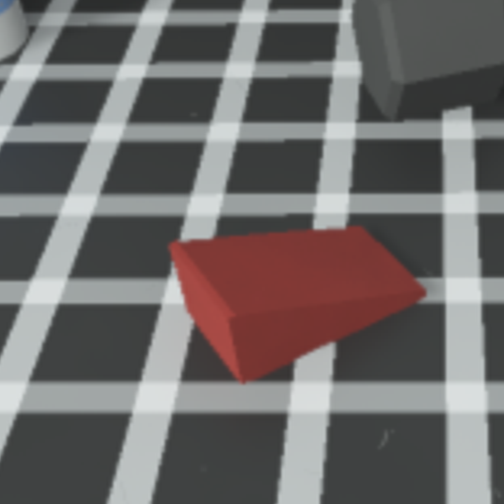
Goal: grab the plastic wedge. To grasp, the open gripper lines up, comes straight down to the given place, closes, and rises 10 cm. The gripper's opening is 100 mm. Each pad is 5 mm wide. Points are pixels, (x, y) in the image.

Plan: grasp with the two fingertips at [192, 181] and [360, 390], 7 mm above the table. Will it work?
Yes
